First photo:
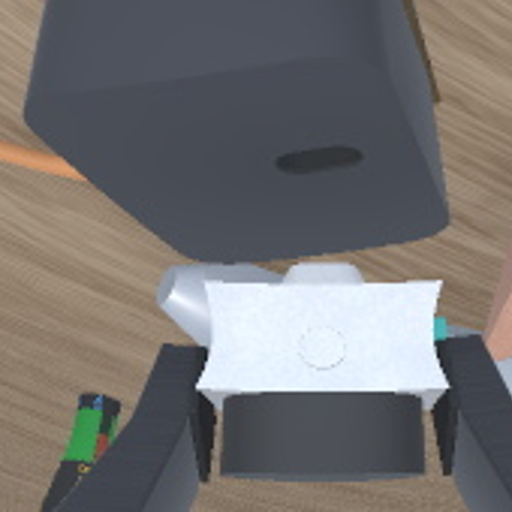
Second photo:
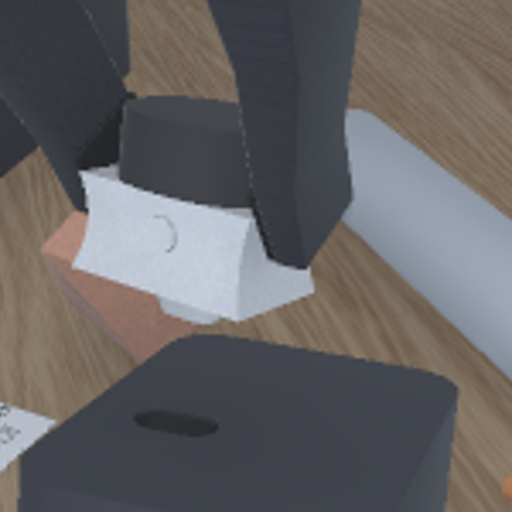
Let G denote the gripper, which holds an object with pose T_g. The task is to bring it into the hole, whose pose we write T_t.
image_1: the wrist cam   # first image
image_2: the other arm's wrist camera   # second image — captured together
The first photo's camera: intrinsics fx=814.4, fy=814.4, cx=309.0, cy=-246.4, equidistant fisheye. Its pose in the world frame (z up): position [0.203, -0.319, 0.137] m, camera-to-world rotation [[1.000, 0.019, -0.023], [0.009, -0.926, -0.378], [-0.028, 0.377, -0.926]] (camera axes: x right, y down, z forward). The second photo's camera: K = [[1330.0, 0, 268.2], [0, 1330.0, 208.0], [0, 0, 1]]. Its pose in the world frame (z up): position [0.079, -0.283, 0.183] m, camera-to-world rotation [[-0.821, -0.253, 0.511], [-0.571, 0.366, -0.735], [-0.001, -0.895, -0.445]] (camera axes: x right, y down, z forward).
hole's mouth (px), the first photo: [318, 160]
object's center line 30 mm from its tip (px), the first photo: [322, 444]
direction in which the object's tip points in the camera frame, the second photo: [-0.12, 0.96, 0.24]
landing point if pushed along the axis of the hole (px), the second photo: [182, 420]
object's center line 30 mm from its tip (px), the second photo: [208, 146]
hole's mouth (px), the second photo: [176, 422]
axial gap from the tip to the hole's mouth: 20 mm
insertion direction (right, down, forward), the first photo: [-0.04, -0.59, 0.81]
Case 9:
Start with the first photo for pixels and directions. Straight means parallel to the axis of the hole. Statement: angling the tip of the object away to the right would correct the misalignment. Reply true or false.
false
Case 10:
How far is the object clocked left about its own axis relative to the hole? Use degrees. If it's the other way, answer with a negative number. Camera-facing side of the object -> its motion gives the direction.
-15
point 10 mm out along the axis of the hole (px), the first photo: [321, 212]
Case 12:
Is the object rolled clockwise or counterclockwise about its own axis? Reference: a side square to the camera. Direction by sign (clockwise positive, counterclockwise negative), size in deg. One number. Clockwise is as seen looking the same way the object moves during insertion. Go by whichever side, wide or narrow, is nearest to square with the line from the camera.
0
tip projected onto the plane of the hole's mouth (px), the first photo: [317, 164]
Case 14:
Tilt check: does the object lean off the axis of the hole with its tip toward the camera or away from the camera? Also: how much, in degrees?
0°
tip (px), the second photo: [189, 314]
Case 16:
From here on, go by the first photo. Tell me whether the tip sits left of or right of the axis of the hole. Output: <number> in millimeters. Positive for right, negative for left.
0
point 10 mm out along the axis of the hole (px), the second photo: [179, 368]
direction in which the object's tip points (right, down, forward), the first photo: [0.01, -0.59, 0.81]
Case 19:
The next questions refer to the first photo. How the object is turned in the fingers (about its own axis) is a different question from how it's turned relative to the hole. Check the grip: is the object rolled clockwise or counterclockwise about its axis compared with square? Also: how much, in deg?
0°
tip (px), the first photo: [323, 269]
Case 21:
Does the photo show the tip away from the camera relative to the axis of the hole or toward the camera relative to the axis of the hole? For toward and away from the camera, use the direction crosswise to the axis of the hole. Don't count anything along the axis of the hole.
away
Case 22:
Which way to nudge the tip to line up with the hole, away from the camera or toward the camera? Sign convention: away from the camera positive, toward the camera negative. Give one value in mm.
-2
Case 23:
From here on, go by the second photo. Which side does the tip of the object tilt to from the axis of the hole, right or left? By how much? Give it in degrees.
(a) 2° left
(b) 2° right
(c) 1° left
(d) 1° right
a
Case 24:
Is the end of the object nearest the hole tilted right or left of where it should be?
left
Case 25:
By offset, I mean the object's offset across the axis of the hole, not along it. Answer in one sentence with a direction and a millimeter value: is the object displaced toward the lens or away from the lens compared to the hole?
It is displaced 1 mm away from the lens.
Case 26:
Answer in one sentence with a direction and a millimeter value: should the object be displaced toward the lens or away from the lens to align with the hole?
It should be displaced 1 mm toward the lens.
